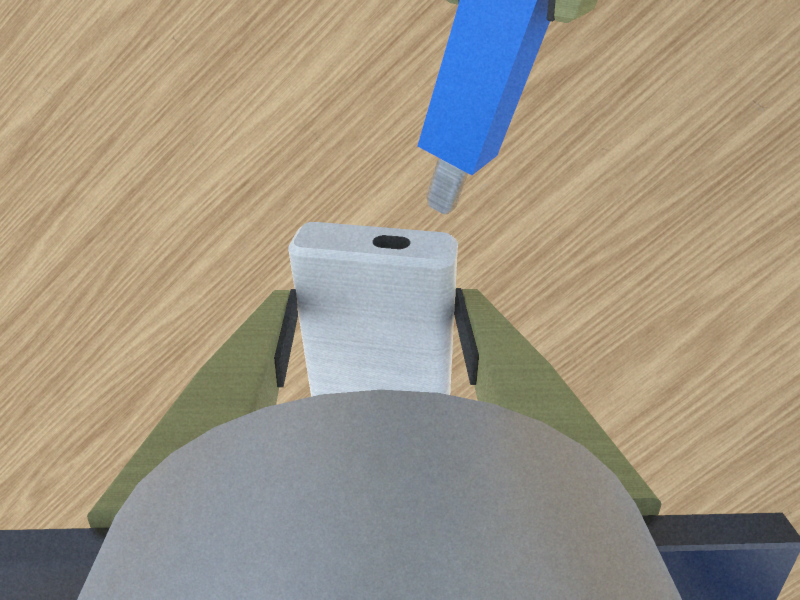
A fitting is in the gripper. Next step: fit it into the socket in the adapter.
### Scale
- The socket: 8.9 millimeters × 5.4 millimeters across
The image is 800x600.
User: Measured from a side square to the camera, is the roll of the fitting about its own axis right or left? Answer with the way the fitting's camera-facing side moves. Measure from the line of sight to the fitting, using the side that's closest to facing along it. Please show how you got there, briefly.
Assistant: Across its tip, its midline runs from (428, 201) to (449, 213)
Square to the camera, that would run from (427, 203) to (450, 211)
So it's rolled about 19° left
=> Left
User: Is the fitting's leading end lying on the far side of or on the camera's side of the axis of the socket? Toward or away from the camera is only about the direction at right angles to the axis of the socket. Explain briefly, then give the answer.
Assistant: Tip at (438, 207), socket at (391, 242)
Gap along the axis ≈ 4.1 mm
Pushed straight in, it lands at (438, 222)
Its miss has a component of 19.8 px away from the camera
Scale that way ≈ 2.28 px/mm
Offset = 19.8 / 2.28 = 8.7 mm
=> Far side
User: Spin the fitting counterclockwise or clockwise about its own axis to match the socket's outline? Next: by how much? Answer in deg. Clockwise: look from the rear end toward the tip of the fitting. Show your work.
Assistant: Across its tip, its midline runs from (428, 201) to (449, 213)
Matched to the socket, that would run from (427, 203) to (450, 211)
So it's rolled about 21° clockwise
=> Counterclockwise, 21°
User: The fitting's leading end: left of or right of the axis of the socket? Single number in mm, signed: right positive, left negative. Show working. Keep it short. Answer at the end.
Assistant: Tip at (438, 207), socket at (391, 242)
Gap along the axis ≈ 4.1 mm
Pushed straight in, it lands at (438, 222)
Its miss has a component of 47.0 px right
Scale that way ≈ 4.23 px/mm
Offset = 47.0 / 4.23 = 11.1 mm
=> 11.1
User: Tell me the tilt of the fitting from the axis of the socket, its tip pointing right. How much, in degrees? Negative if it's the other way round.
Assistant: -15
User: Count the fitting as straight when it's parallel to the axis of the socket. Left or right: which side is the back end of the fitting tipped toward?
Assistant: Right
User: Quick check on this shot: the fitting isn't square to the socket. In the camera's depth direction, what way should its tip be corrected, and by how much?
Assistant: Toward the camera, 4°
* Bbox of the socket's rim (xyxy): [372, 235, 410, 249]
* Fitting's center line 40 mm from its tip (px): (496, 40)
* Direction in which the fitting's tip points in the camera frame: [-0.24, 0.71, 0.66]
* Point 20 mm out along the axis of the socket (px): (389, 162)
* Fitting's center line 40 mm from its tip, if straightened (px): (443, 29)
